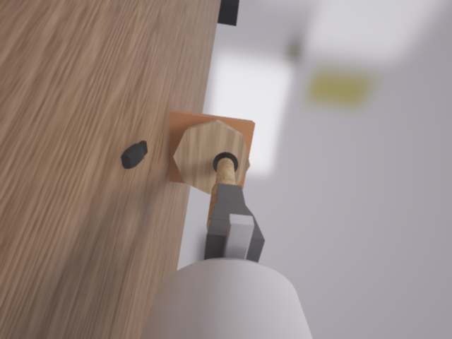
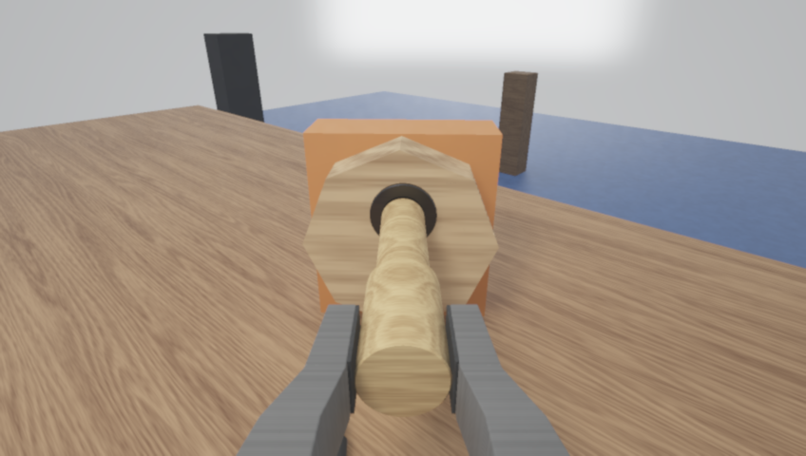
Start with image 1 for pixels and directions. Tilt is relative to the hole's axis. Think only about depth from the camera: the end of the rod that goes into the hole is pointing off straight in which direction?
Toward the camera
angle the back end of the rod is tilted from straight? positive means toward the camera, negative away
-2°
